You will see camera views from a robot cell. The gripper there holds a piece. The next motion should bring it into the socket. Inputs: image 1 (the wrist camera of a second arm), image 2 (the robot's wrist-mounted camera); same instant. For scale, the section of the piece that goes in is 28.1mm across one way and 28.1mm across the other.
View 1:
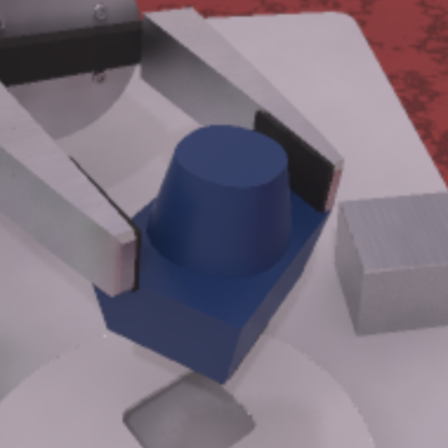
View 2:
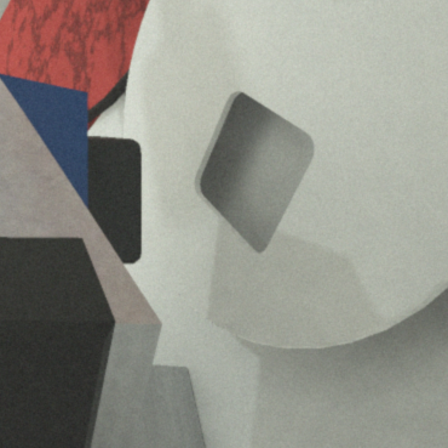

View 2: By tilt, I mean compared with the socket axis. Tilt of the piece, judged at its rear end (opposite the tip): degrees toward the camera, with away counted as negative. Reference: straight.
-7°
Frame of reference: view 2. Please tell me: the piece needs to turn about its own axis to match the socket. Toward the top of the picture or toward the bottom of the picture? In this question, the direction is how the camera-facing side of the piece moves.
Down
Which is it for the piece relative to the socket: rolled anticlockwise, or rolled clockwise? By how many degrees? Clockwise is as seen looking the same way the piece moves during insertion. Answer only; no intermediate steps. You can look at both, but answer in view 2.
Anticlockwise, 25°
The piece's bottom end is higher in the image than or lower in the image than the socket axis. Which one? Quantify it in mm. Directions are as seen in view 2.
Lower, 10 mm
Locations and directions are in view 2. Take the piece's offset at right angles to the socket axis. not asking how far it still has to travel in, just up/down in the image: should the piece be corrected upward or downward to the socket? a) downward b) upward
b
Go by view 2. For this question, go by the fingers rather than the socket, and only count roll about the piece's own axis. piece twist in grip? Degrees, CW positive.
-25°
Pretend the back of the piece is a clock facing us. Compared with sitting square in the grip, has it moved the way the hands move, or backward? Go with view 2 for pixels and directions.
It has moved backward, 25°.
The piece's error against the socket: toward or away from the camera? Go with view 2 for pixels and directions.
Away
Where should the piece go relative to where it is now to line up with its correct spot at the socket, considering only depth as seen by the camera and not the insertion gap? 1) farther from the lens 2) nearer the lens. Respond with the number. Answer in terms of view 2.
2
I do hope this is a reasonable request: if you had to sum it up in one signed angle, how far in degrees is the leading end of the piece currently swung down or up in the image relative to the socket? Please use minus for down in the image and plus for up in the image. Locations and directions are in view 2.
+6°
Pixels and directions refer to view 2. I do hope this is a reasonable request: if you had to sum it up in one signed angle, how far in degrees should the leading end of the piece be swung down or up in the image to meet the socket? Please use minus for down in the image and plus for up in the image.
-6°
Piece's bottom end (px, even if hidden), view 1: (206, 333)
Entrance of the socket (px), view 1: (188, 419)
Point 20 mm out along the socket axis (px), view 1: (183, 379)
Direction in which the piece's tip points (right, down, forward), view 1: [-0.18, 0.79, 0.59]
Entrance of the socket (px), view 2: (245, 168)
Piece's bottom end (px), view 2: (120, 194)
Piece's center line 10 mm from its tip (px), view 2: (80, 193)
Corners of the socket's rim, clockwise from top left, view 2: (233, 86), (321, 142), (259, 261), (190, 187)
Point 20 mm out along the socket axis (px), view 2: (171, 159)
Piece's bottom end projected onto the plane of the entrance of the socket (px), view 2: (233, 206)
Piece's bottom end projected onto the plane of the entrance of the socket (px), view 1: (212, 398)
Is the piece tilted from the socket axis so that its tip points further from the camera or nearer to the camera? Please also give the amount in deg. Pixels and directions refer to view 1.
Nearer, 1°
